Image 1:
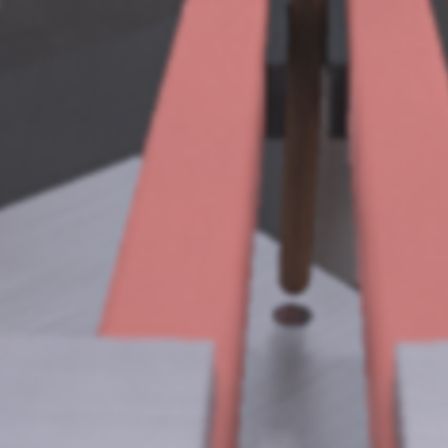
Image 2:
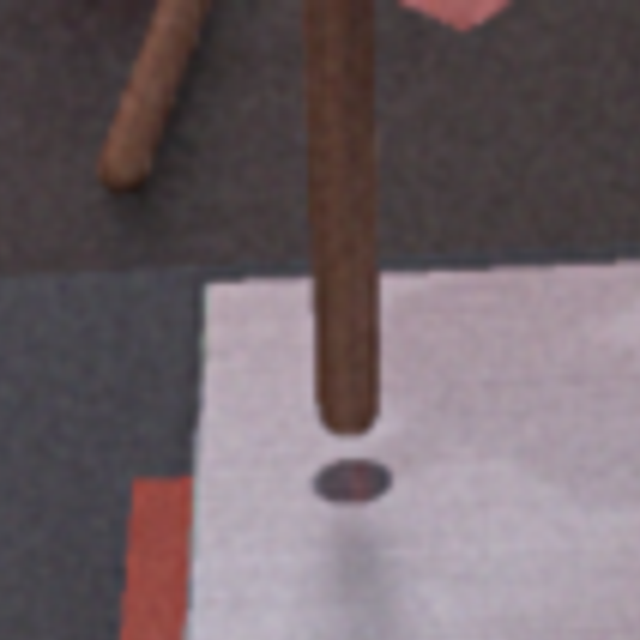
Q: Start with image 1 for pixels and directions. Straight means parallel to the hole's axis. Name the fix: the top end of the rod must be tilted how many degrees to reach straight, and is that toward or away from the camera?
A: 2 degrees away from the camera

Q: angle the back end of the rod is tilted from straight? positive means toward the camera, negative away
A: +2°

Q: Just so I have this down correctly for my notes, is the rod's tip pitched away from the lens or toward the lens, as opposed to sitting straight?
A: Away
